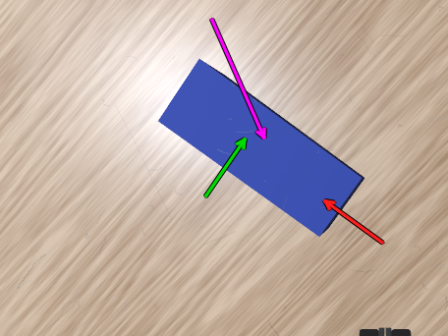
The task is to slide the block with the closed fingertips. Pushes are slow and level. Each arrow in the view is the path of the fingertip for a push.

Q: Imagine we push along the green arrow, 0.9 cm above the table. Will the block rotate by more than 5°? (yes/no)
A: yes
